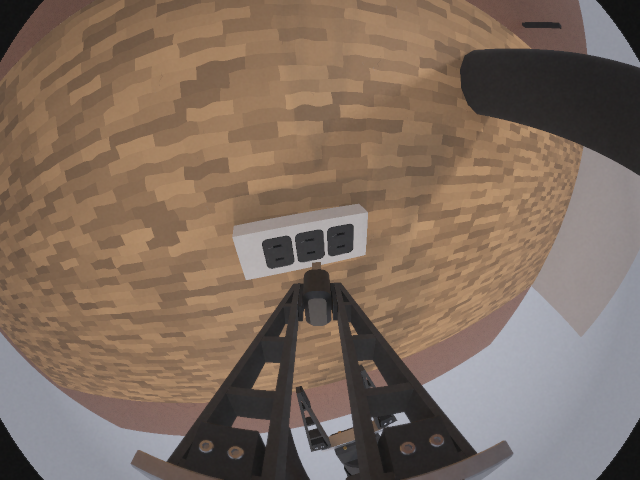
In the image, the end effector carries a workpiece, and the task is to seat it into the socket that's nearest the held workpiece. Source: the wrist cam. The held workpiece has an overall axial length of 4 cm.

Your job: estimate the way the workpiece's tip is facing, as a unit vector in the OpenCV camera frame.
[-0.03, -0.54, 0.84]
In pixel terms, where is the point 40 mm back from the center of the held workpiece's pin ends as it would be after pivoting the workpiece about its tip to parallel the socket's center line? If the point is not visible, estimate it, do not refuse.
x=334, y=310
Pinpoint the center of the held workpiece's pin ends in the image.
x=316, y=269
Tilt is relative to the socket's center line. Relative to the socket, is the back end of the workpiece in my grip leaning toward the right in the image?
No
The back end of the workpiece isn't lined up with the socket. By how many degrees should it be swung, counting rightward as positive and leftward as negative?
+13°
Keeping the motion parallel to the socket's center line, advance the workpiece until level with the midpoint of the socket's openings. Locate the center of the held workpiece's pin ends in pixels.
x=307, y=247
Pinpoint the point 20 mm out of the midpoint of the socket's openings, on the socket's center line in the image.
x=316, y=260
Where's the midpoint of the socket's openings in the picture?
x=310, y=246
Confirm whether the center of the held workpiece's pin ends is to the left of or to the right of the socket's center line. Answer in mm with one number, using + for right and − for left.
-2.2
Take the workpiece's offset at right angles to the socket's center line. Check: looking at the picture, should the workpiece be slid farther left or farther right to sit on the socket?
Farther right
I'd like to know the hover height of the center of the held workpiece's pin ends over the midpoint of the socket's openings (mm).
29.9 mm
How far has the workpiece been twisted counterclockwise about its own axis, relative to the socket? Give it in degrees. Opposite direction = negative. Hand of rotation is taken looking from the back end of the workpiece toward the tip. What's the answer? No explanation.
-1
